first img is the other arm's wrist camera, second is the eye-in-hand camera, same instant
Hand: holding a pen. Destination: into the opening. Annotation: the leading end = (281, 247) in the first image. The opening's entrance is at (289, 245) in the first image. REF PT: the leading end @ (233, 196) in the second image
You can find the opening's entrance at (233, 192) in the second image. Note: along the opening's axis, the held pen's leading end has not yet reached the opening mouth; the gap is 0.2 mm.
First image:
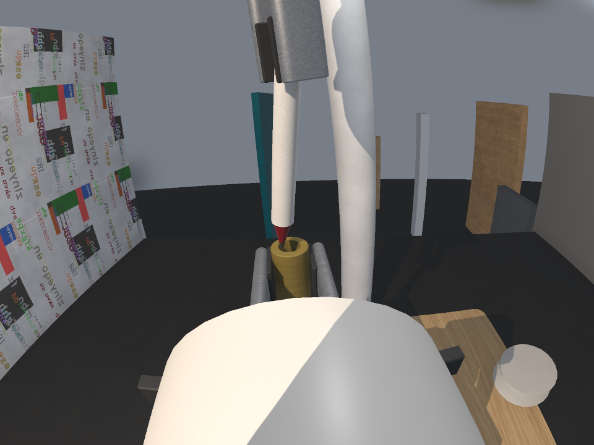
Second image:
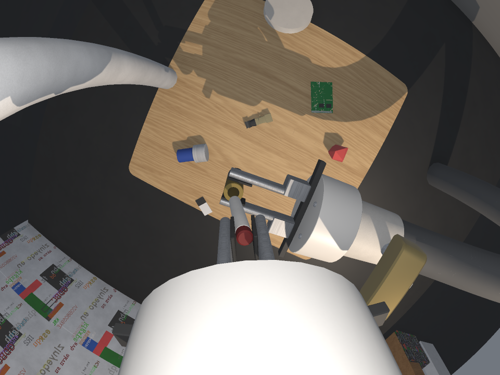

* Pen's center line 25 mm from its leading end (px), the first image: (283, 200)
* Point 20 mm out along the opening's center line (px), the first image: (286, 207)
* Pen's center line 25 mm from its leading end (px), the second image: (235, 205)
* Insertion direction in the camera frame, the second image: [-0.01, -0.30, 0.95]
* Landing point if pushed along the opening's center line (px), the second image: (233, 196)
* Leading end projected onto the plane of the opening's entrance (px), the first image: (281, 248)
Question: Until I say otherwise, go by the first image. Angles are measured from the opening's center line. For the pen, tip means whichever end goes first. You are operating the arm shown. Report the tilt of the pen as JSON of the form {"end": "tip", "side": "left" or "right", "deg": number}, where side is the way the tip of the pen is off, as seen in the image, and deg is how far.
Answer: {"end": "tip", "side": "left", "deg": 6}
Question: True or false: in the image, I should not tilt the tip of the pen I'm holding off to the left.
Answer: True
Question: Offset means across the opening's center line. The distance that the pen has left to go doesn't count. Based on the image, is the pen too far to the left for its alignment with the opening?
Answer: Yes
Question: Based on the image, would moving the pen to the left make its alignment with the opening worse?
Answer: Yes
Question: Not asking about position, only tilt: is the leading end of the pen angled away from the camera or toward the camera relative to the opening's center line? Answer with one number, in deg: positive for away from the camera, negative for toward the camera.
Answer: 5
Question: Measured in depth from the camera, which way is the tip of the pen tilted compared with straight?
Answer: Away from the camera
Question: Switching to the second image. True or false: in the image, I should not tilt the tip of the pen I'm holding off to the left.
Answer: True
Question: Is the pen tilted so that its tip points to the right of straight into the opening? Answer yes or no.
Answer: no
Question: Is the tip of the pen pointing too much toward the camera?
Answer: No
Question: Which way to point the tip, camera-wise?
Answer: Toward the camera.
